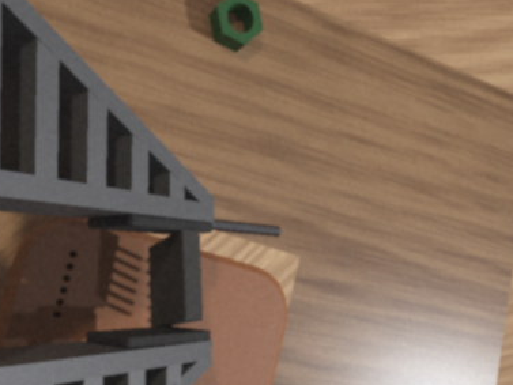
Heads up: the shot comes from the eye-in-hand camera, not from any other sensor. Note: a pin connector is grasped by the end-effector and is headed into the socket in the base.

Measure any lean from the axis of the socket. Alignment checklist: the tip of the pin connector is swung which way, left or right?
left

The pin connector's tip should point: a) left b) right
b

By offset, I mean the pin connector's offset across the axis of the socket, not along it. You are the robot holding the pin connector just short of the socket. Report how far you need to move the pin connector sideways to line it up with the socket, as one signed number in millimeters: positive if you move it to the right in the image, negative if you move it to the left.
-17.1 mm

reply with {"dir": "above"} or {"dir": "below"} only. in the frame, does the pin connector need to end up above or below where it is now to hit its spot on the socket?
{"dir": "above"}

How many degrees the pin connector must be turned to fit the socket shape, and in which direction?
13.7° clockwise

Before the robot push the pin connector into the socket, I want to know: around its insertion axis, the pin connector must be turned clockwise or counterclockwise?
Clockwise

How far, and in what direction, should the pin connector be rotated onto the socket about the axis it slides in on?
13.7 degrees clockwise

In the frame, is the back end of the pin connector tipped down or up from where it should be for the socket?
up
